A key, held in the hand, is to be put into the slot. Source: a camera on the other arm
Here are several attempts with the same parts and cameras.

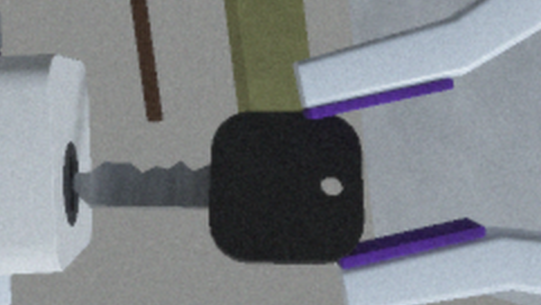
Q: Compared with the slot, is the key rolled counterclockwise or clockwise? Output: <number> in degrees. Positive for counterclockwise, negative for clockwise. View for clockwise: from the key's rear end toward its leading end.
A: -21.5
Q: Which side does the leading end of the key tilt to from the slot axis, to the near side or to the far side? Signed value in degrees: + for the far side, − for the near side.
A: 1.8
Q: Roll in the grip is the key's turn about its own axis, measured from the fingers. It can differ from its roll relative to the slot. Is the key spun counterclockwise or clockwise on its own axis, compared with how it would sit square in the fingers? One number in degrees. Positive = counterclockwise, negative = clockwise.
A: -21.9
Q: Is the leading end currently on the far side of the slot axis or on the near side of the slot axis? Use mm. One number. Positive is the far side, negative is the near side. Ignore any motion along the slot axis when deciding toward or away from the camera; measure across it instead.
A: 1
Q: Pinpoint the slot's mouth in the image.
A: (71, 183)
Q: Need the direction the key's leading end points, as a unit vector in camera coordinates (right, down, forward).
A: [-1.00, -0.02, -0.02]

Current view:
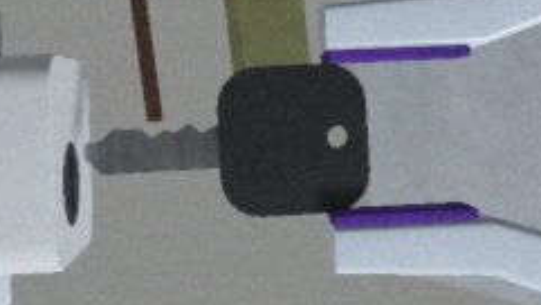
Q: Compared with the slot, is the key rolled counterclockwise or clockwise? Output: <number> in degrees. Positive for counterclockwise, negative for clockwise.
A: 0.0
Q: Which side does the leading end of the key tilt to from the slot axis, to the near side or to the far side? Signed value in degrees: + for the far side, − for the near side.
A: 0.1
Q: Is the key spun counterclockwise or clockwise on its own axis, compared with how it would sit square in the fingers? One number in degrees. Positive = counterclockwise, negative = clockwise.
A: 0.0
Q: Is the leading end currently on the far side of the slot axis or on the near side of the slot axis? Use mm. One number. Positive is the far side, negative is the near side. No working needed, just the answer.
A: 3
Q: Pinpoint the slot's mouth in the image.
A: (71, 183)
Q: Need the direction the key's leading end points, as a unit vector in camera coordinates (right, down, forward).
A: [-1.00, 0.05, -0.06]

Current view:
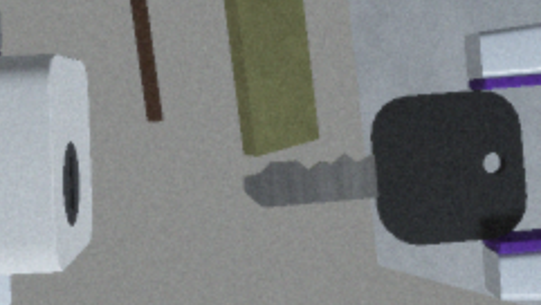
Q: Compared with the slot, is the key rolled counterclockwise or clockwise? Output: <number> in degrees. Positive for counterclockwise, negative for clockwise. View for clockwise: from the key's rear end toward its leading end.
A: 0.0
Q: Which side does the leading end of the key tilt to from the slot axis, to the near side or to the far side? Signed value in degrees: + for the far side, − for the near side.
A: 0.7
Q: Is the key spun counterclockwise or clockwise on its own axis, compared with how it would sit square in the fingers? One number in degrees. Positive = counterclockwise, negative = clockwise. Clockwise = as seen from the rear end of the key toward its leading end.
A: 0.0
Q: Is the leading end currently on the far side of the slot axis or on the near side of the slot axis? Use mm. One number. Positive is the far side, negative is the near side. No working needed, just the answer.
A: 2
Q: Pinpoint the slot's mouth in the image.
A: (71, 183)
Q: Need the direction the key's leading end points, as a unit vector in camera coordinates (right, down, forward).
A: [-1.00, 0.08, -0.05]

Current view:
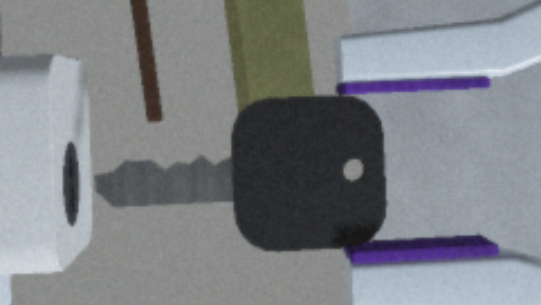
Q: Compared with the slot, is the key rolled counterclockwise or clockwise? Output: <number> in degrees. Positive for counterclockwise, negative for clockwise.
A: 0.0
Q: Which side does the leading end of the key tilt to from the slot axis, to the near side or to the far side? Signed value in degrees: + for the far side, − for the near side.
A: 0.0
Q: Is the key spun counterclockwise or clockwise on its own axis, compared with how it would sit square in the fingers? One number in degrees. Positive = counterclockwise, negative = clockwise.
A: 0.0
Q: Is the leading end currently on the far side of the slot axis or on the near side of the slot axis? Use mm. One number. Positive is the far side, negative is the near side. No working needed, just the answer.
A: 0
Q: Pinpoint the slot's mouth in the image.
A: (71, 183)
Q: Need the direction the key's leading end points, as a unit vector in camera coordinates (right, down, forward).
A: [-1.00, 0.04, -0.06]

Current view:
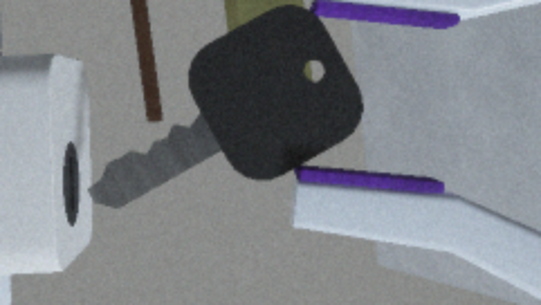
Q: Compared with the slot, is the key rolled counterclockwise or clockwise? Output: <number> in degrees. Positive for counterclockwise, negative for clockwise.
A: 0.0
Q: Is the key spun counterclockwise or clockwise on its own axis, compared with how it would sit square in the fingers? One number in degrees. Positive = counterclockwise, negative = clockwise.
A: -0.6
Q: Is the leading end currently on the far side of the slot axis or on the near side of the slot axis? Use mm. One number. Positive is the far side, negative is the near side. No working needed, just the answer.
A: 2
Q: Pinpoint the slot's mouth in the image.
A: (71, 183)
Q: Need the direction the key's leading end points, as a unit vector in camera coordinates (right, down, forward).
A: [-0.87, 0.48, -0.09]

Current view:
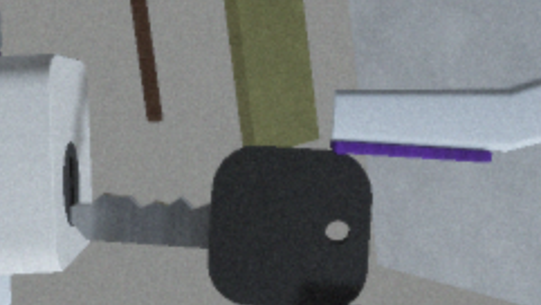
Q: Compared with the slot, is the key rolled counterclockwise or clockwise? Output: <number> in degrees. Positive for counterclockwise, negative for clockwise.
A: 3.3
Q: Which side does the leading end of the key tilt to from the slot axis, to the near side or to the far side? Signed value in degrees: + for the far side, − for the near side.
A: 4.8
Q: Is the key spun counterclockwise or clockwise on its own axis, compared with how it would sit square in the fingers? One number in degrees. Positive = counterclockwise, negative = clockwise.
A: 3.3
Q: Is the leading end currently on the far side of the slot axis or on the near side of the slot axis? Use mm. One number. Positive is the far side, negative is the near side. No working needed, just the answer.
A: -2
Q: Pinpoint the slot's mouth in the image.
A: (71, 183)
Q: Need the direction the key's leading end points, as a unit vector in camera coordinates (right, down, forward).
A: [-1.00, -0.06, 0.04]

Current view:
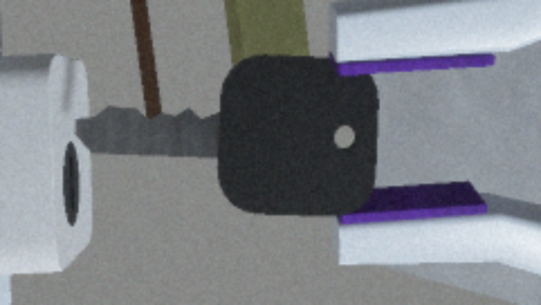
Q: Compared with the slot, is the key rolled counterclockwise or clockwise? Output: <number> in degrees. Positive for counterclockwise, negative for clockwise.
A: 0.3
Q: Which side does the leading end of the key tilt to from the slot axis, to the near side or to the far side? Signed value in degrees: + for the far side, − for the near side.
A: -1.5
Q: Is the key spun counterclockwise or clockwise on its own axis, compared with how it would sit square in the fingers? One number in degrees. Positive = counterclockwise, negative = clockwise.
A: -19.6
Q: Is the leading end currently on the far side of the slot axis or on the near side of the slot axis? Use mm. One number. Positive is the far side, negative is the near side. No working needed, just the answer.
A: -7
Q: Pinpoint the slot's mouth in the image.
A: (71, 183)
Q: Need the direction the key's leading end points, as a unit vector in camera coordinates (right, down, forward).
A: [-1.00, -0.05, -0.08]
